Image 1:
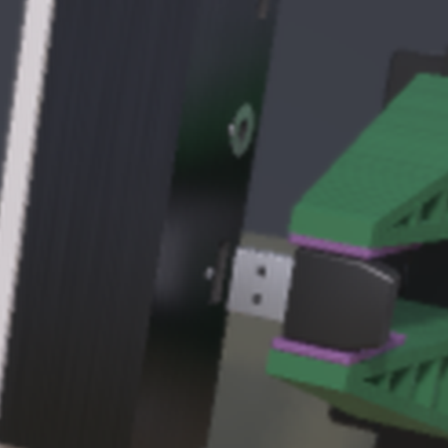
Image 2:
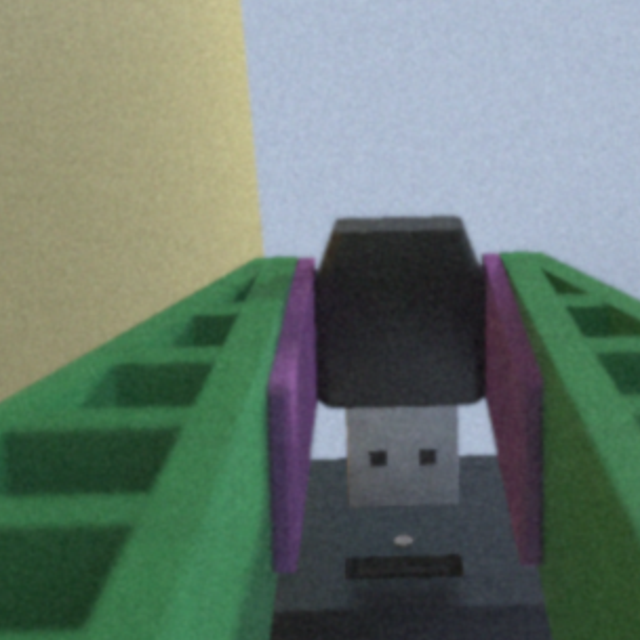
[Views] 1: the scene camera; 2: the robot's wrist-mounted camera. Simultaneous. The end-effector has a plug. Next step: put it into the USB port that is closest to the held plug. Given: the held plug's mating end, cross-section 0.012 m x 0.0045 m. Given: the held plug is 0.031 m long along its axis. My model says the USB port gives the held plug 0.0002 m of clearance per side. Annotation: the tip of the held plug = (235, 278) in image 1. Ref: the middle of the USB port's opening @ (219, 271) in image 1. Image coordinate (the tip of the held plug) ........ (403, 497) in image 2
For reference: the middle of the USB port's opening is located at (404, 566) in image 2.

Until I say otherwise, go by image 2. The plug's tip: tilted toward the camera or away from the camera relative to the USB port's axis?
Away
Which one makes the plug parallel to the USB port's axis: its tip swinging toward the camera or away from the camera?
Toward
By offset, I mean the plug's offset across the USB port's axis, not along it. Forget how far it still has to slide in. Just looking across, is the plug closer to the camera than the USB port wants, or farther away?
farther away
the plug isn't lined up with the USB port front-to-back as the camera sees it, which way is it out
back, away from the camera
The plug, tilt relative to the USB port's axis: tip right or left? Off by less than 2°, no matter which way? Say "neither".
neither
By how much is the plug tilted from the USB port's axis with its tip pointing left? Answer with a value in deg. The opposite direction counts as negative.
0.0
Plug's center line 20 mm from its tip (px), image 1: (334, 299)
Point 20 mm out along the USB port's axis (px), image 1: (314, 292)
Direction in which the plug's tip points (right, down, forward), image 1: [-0.91, -0.23, 0.35]
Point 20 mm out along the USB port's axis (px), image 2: (400, 383)
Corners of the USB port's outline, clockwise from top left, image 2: (345, 557), (461, 554), (464, 576), (344, 579)
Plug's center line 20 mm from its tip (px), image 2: (400, 322)
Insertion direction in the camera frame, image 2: [0.02, 0.99, 0.10]
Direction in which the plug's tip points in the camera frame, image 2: [0.01, 0.99, 0.15]
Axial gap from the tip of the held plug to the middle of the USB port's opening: 5.4 mm
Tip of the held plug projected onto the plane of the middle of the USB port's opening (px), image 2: (404, 544)
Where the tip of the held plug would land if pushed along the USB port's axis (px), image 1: (209, 272)
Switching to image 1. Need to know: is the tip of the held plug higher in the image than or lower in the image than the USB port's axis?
Lower
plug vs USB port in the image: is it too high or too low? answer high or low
low
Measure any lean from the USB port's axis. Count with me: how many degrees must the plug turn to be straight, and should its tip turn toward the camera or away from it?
3.0 degrees, away from the camera.
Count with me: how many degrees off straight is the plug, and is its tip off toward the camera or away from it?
3.0 degrees, toward the camera.
